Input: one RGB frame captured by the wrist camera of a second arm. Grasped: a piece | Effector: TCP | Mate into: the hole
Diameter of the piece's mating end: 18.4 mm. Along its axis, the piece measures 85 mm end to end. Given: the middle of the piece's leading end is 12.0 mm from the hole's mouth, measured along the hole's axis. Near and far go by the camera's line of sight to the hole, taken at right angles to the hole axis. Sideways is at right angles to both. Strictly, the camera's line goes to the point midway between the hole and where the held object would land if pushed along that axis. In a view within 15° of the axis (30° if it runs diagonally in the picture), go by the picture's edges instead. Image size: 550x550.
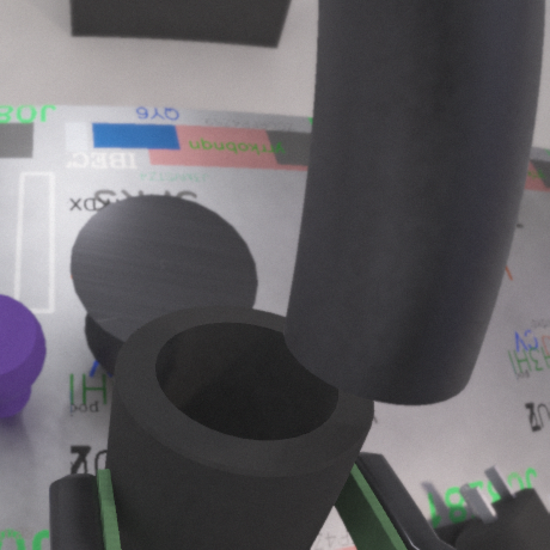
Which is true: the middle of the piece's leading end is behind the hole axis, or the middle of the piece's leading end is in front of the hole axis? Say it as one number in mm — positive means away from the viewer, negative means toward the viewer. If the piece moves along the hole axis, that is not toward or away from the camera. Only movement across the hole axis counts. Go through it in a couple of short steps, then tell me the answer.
Tip at [379, 344], hole at [248, 373]
Gap along the axis ≈ 12.0 mm
Pushed straight in, it lands at [341, 441]
Its miss has a component of 37.4 px toward the viewer
Scale that way ≈ 5.74 px/mm
Offset = 37.4 / 5.74 = 6.5 mm
Answer: -6.5

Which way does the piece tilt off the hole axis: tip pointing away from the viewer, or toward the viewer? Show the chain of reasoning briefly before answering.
Tip at [379, 344]
20 mm back along its center line: [423, 120]
If it were straight, that would be at [437, 125]
The difference has a component of 1.9 px away from the viewer
At about 2.32 px/mm, that's 1.9 / 2.32 = 0.8 mm
Its back end leans asin(0.8 / 20) = 2° that way, so its tip points toward the viewer
Answer: Toward

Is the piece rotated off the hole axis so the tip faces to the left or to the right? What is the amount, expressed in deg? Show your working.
Tip at [379, 344]
20 mm back along its center line: [423, 120]
If it were straight, that would be at [437, 125]
The difference has a component of 13.2 px to the left
At about 12.1 px/mm, that's 13.2 / 12.1 = 1.1 mm
Its back end leans asin(1.1 / 20) = 3° that way, so its tip points to the right
Answer: Right, 3°

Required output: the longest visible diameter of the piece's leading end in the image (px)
192 px

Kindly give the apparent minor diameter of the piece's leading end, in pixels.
97 px

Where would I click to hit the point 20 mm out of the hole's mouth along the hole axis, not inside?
[283, 208]

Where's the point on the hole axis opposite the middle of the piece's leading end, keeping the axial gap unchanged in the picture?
[270, 280]
